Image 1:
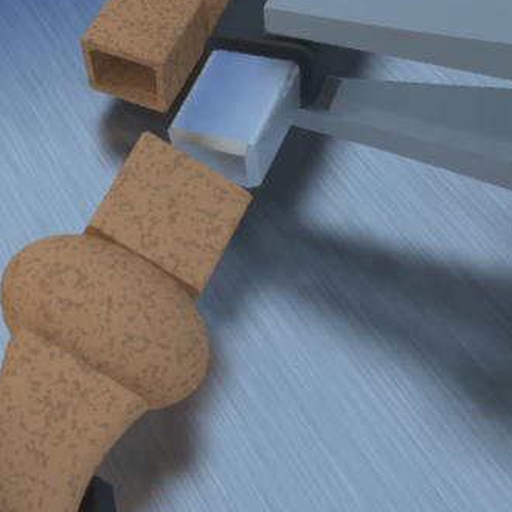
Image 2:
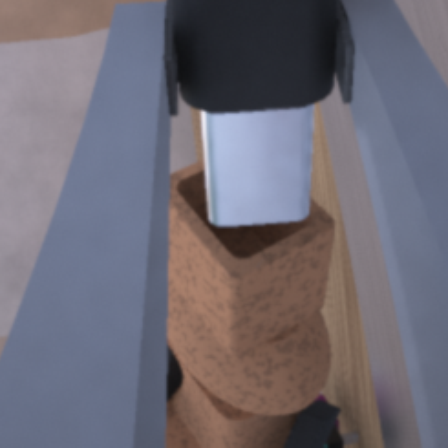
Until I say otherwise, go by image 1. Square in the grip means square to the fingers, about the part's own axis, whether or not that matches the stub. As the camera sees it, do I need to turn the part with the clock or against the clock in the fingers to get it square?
with

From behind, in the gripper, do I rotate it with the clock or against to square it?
with

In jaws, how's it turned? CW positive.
-24.8°

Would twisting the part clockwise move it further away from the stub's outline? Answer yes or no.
Yes

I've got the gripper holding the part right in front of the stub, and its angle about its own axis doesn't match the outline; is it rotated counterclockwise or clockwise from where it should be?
It's rotated 30.6° clockwise from where it should be.

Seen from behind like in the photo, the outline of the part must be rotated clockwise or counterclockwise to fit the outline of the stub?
counterclockwise

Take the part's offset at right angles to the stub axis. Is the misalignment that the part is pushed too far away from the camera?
No

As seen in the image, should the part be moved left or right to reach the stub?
Right

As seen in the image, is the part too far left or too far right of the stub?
Too far left

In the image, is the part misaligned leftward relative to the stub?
Yes
